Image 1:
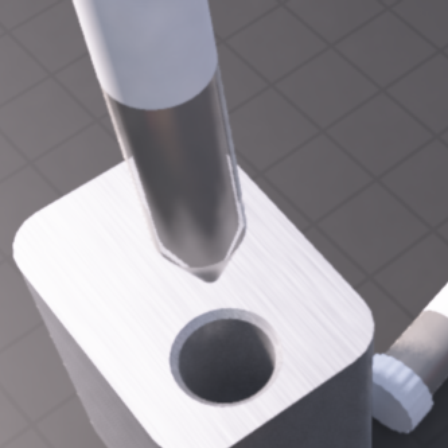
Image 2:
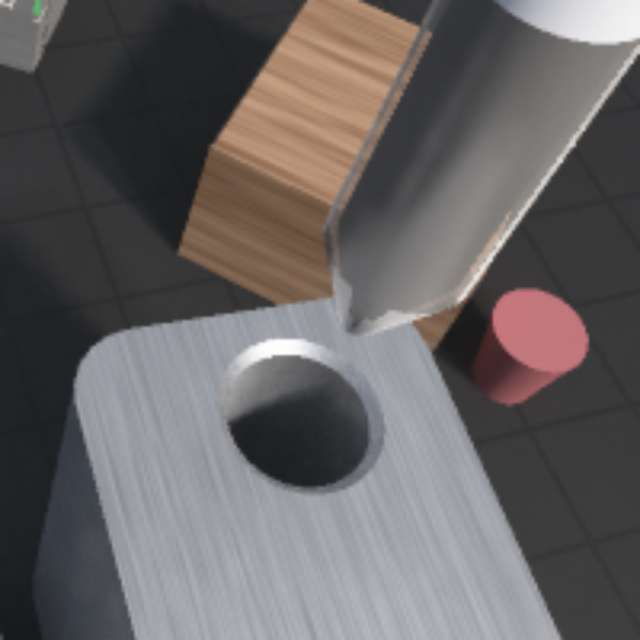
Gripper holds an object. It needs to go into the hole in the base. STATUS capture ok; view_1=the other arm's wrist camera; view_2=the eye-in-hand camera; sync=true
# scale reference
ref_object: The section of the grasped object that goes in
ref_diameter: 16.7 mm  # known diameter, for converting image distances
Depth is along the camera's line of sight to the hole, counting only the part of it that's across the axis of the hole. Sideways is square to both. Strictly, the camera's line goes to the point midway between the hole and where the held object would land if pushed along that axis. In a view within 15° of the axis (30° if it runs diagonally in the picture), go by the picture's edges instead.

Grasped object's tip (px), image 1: (209, 273)
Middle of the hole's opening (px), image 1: (226, 356)
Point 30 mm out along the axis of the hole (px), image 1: (209, 273)
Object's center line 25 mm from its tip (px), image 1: (189, 191)
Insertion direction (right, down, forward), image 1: [0.01, 0.46, 0.89]
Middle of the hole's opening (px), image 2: (300, 413)
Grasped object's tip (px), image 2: (356, 320)
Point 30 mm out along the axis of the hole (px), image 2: (364, 298)
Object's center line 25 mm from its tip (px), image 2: (433, 191)
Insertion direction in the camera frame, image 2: [-0.08, 0.59, 0.80]
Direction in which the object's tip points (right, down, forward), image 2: [-0.11, 0.60, 0.79]
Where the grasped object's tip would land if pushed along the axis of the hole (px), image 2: (298, 424)
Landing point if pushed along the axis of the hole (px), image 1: (225, 349)
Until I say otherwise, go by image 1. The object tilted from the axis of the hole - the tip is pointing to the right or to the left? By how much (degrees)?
1° right
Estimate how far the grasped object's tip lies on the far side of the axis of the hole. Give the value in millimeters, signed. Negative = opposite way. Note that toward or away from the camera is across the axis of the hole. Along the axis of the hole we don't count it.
1.7
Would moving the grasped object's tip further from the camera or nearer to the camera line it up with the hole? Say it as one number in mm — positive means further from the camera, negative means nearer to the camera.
-1.7
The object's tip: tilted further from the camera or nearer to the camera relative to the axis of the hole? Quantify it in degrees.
1° further
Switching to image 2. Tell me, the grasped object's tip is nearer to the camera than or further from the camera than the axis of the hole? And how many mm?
1.6 mm nearer
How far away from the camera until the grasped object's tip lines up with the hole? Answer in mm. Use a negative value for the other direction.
1.6
